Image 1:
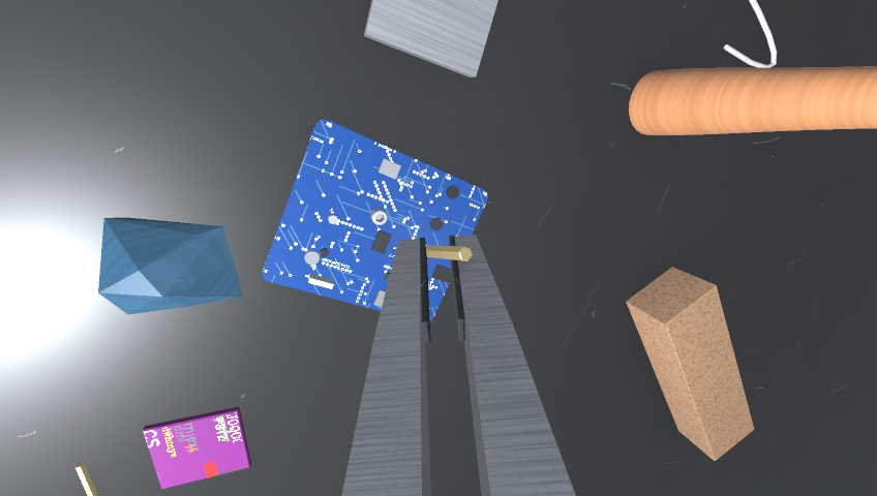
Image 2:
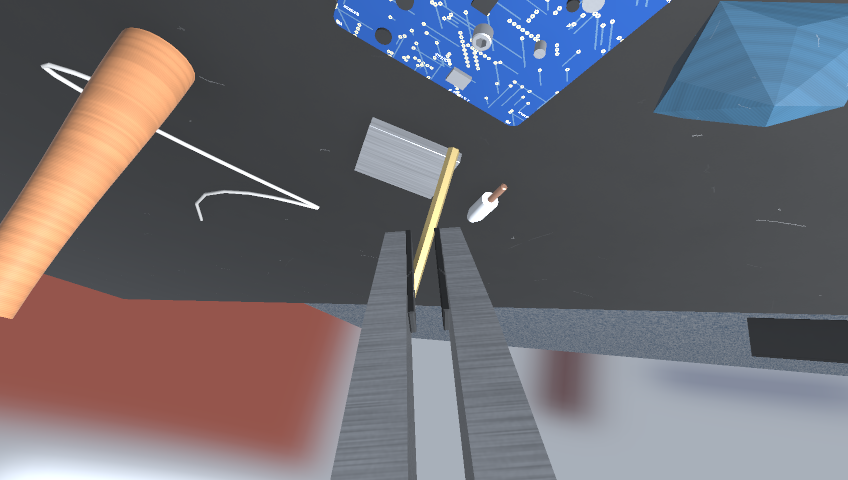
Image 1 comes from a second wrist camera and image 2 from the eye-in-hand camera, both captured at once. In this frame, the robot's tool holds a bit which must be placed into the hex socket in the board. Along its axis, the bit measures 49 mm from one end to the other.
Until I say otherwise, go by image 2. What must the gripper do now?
Swing the bit's tail end 3.8° right and 16.8° closer to the camera, pivoting on its tip. Turn it 5.2° clockwise, as seen from its tail end. Shift the bit 0.8 mm right. Then guide it straight in.
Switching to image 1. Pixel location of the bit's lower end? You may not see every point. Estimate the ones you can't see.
(405, 249)
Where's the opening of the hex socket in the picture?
(380, 218)
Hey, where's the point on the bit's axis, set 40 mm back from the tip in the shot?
(450, 252)
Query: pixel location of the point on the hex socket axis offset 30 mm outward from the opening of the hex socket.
(393, 236)
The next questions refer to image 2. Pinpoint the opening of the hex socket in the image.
(481, 42)
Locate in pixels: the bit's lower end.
(454, 149)
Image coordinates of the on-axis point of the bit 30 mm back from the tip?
(425, 244)
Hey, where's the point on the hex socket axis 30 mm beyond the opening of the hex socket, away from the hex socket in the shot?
(466, 107)
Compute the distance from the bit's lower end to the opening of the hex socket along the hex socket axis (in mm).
46.9 mm
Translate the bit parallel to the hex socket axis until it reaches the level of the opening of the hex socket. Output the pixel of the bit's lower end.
(478, 42)
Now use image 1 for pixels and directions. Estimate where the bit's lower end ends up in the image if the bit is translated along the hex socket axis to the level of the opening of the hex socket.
(381, 217)
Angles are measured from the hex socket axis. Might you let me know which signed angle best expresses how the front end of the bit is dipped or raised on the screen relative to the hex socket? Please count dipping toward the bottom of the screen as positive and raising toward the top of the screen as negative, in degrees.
+16.6°
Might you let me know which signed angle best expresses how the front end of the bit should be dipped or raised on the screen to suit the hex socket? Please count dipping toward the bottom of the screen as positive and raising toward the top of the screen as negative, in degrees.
-16.6°
